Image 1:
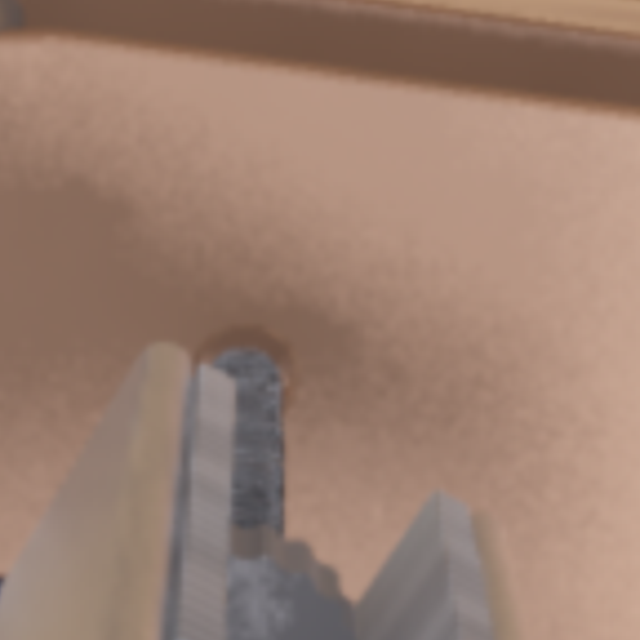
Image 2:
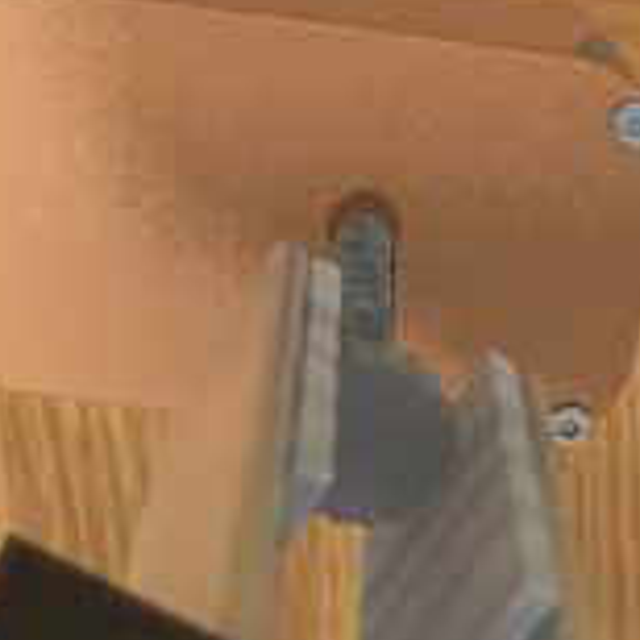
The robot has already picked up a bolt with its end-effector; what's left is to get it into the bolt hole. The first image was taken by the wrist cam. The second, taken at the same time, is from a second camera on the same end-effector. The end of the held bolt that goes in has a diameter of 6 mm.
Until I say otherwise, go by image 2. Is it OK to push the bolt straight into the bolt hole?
Not yet. Move the bolt 0.6 mm to the near side. Then push it straight in.
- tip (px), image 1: x=243, y=381
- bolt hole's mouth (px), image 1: x=246, y=376
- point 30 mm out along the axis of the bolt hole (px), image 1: x=240, y=548
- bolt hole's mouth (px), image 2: x=363, y=227
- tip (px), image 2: x=364, y=243
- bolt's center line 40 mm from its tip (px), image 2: x=361, y=425
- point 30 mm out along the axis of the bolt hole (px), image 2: x=361, y=350
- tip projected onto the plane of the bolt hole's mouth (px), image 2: x=364, y=233
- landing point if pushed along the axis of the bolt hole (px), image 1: x=244, y=368
